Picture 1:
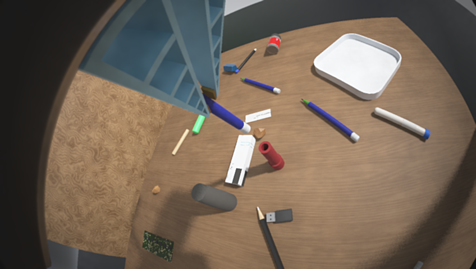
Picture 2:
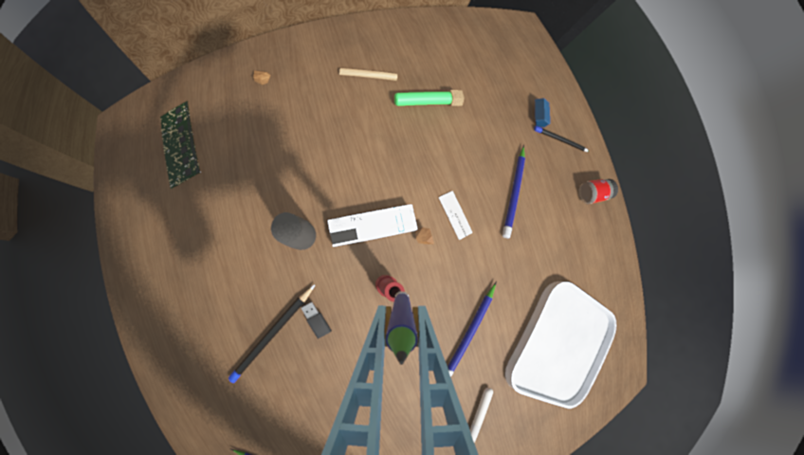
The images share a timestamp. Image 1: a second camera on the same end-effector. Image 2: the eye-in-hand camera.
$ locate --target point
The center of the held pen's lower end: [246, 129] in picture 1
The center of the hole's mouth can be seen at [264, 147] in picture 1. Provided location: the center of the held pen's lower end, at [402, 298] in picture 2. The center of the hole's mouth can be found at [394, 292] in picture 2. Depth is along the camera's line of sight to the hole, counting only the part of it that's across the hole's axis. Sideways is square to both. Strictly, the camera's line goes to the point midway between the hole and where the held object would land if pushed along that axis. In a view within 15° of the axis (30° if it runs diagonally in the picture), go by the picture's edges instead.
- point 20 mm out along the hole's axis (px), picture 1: [258, 138]
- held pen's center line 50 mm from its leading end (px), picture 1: [211, 106]
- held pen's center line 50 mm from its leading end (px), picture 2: [401, 311]
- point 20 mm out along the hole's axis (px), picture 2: [399, 295]
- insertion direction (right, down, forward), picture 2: [-0.18, 0.11, 0.98]
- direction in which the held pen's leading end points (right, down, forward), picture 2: [0.00, 0.14, 0.99]
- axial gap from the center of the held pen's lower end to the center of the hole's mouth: 42 mm
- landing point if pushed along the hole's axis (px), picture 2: [391, 290]
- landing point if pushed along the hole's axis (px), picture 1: [262, 148]
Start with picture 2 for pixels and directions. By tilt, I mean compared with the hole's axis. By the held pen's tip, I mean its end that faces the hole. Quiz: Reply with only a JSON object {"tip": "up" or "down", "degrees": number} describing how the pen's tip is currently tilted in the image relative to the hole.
{"tip": "down", "degrees": 2}
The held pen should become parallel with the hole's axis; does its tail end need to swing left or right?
right
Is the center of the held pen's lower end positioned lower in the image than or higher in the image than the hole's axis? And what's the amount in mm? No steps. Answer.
higher, 2 mm
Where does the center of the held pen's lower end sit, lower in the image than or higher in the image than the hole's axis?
higher
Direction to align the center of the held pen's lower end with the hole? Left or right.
right
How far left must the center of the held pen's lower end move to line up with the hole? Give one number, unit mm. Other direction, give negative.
-2
